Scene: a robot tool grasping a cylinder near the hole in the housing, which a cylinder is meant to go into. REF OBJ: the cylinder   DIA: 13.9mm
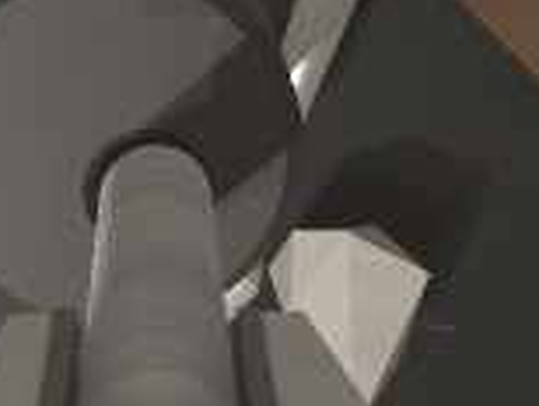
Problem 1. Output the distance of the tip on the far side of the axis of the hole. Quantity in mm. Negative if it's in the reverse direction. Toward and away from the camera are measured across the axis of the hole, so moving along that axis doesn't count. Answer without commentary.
-1.0
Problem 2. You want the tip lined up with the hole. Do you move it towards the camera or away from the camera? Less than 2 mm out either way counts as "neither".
neither
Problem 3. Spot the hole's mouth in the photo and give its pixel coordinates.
(148, 193)
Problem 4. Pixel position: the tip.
(155, 194)
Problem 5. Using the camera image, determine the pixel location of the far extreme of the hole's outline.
(148, 245)
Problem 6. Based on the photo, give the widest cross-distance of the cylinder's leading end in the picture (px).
78 px
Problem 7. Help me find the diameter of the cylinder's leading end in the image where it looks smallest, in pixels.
75 px
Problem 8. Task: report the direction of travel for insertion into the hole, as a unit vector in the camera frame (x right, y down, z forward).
[0.02, -0.47, 0.88]
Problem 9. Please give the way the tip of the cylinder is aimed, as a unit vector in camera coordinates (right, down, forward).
[0.02, -0.47, 0.88]
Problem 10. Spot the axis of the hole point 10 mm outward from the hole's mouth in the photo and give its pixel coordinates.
(148, 219)
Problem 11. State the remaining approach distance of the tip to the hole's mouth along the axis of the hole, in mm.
3.4 mm
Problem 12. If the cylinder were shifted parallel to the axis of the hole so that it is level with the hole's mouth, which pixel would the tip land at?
(155, 185)
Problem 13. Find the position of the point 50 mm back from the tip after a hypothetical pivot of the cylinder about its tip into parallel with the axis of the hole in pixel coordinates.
(157, 368)
